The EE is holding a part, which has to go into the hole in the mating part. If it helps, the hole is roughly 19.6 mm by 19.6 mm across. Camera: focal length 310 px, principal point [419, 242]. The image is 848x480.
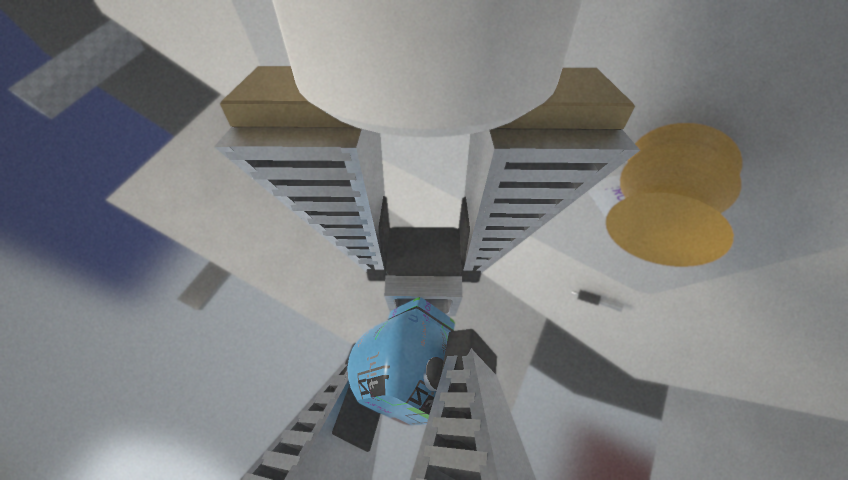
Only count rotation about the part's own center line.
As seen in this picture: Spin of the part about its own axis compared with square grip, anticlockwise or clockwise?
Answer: anticlockwise
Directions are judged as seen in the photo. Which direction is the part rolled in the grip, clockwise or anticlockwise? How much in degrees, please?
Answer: 15.3 deg anticlockwise
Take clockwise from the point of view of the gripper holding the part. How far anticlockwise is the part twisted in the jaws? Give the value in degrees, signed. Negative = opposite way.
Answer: 15.3
